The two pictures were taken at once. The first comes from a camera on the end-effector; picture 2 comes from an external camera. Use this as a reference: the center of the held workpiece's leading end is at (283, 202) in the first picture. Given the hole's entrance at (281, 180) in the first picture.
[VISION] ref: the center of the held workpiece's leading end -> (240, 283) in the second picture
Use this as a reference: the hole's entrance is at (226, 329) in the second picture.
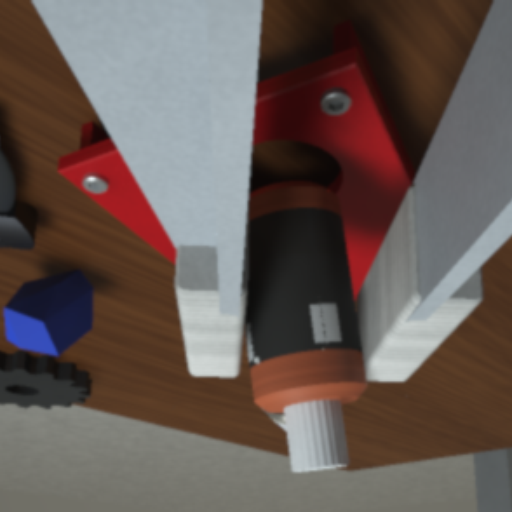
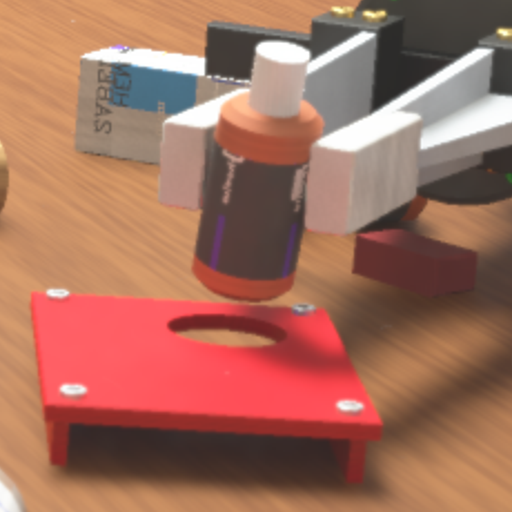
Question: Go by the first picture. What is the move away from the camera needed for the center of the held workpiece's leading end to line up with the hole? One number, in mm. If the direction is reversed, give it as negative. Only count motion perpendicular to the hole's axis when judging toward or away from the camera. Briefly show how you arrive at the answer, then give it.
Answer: The first picture: leading end at (283, 202), hole at (281, 180)
The second picture: leading end at (240, 283), hole at (226, 329)
Let g be the gap along the axis, d the offset away from the first picture's camera, and s the offset to the right in the first picture
s ≈ 0.4 mm
In the first picture it looks 4.1 mm out along the axis: 0.82 g + 0.57 d = 4.1
In the second picture it looks 9.8 mm out along the axis: 0.97 g - 0.24 d - 0.08 s = 9.8
Solving: g = 8.8 mm, d = -5.4 mm
=> +5.4
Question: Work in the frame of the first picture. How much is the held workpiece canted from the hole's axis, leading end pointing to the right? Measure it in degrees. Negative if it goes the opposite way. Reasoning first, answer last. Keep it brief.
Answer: Leading end at (283, 202)
50 mm back along its center line: (319, 457)
If it were straight, that would be at (283, 453)
The difference has a component of 36.9 px to the right
At about 5.56 px/mm, that's 36.9 / 5.56 = 6.6 mm
Its back end leans asin(6.6 / 50) = 8° that way, so its leading end points to the left
=> -8
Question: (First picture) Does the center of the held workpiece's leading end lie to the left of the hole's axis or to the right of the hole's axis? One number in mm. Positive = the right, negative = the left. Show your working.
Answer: Leading end at (283, 202), hole at (281, 180)
Gap along the axis ≈ 8.8 mm
Pushed straight in, it lands at (283, 163)
Its miss has a component of 2.0 px to the right
Scale that way ≈ 4.94 px/mm
Offset = 2.0 / 4.94 = 0.4 mm
=> +0.4
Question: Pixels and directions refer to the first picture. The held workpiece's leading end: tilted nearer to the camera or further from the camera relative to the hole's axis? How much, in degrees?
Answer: Nearer, 9°
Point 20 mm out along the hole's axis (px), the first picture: (281, 268)
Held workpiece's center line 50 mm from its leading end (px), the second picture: (281, 61)
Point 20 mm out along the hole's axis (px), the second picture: (235, 236)
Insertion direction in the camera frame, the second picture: [-0.05, 0.96, 0.27]
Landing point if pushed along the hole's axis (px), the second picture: (237, 324)
